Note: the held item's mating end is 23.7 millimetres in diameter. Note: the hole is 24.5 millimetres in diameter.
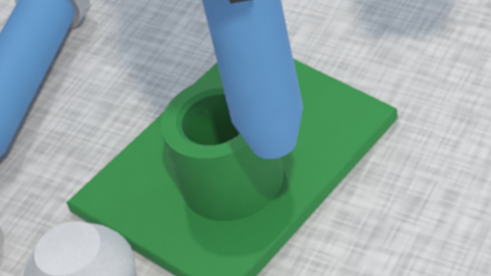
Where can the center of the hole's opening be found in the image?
[214, 116]
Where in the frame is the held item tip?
[274, 144]
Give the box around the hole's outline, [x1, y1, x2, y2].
[180, 91, 248, 142]
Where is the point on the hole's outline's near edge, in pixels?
[220, 140]
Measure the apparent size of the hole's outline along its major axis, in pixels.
69
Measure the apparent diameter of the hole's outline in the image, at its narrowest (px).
49
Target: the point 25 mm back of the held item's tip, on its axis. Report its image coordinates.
[261, 86]
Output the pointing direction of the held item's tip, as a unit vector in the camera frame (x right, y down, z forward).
[0.08, 0.82, 0.57]
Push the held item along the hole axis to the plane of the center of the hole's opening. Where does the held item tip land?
[280, 168]
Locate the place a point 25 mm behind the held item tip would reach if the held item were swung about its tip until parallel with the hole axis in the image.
[262, 94]
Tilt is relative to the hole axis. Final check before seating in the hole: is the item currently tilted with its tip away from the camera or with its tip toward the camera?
It is tilted with its tip 9.4° toward the camera.
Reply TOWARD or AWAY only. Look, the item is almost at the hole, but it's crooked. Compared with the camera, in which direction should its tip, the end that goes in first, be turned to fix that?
AWAY
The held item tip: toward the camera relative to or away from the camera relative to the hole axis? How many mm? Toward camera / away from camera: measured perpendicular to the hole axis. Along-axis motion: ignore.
32.1 mm toward
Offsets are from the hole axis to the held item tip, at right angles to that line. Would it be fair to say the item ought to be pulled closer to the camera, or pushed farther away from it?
pushed
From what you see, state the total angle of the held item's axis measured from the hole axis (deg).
9.5
